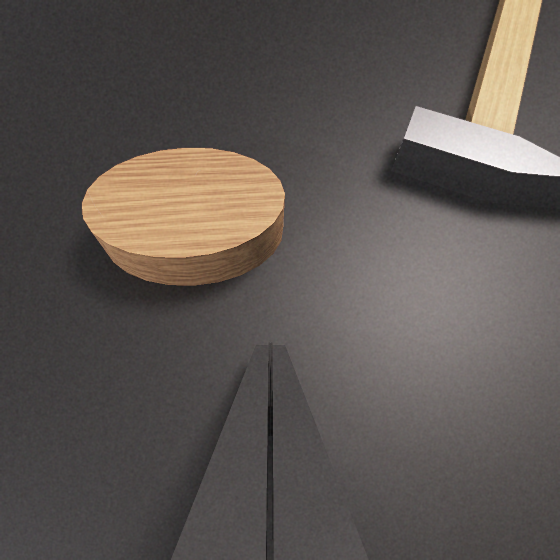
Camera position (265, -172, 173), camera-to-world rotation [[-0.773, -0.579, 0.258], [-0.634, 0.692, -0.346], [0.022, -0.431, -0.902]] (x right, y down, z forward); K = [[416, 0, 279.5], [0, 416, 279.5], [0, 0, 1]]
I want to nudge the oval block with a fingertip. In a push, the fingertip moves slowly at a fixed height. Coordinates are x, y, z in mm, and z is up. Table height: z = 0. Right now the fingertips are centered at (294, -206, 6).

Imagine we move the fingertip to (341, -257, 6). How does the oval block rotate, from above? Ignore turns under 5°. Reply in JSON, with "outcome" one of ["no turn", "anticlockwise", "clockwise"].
{"outcome": "anticlockwise"}

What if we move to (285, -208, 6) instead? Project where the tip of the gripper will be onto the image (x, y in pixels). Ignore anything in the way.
(290, 368)
